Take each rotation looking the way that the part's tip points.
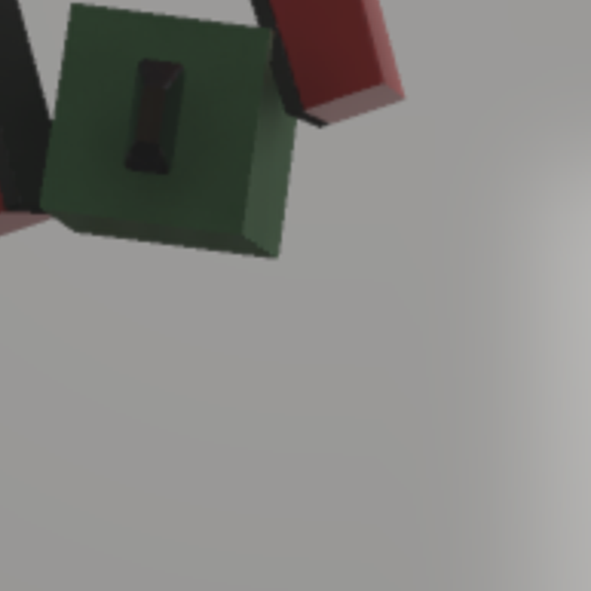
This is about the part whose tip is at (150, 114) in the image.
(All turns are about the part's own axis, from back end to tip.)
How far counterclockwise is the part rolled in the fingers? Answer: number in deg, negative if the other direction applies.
26
